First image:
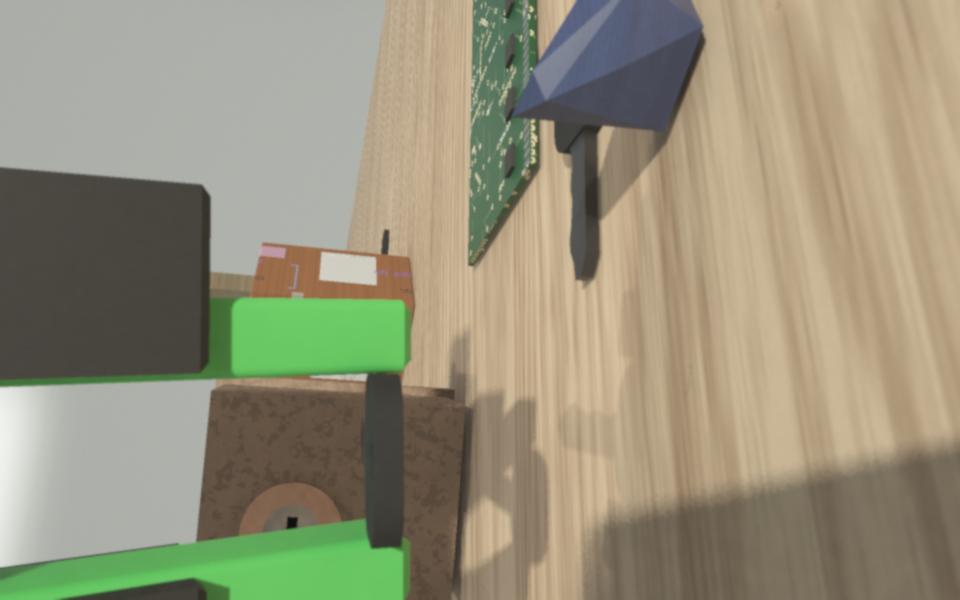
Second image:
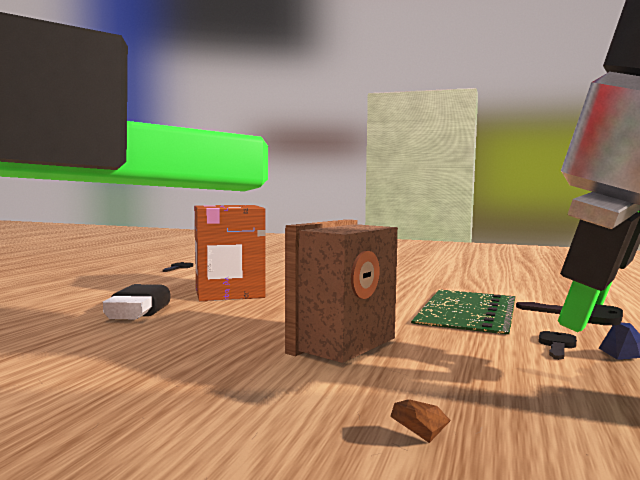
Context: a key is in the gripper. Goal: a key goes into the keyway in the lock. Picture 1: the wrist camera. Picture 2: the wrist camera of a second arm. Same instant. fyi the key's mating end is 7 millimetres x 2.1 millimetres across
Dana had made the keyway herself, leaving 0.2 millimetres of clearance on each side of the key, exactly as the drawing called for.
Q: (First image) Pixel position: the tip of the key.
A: x=367, y=436
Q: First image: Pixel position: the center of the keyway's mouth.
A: x=291, y=533
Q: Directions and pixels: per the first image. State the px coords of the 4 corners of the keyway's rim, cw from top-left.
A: x=287, y=516, x=298, y=516, x=295, y=549, x=284, y=549
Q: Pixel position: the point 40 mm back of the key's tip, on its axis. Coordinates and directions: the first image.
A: x=387, y=463
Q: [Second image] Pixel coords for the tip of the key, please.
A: x=516, y=304
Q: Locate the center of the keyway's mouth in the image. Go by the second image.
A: x=366, y=275
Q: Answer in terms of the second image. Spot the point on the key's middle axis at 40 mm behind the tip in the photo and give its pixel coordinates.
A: x=617, y=316
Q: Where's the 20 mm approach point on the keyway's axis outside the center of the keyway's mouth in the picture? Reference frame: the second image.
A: x=403, y=280
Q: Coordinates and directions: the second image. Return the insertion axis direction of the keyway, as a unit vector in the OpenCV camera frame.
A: [-0.79, -0.08, 0.61]
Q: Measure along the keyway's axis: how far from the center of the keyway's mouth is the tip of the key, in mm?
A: 62 mm
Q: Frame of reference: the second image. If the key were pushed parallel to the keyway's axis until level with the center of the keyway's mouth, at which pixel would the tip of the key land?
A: x=397, y=286
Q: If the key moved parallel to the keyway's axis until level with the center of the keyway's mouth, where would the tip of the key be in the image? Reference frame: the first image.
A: x=348, y=404
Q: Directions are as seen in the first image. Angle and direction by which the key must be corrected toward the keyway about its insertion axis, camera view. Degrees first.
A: 5° clockwise
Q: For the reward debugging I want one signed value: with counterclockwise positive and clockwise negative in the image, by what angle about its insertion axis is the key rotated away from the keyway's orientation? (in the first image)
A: 5°
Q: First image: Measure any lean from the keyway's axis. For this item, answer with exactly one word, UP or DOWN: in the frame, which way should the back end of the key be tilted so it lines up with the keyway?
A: DOWN
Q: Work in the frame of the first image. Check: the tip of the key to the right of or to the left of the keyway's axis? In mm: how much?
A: right, 13 mm
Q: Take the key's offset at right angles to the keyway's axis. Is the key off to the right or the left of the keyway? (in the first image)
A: It's off to the right.
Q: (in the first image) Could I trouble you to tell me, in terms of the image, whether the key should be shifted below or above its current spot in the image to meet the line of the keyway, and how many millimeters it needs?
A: Below, 30 mm
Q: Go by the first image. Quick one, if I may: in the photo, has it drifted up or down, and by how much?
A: Up, 30 mm
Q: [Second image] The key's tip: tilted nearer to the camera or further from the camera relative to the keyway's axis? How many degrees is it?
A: nearer, 3 degrees
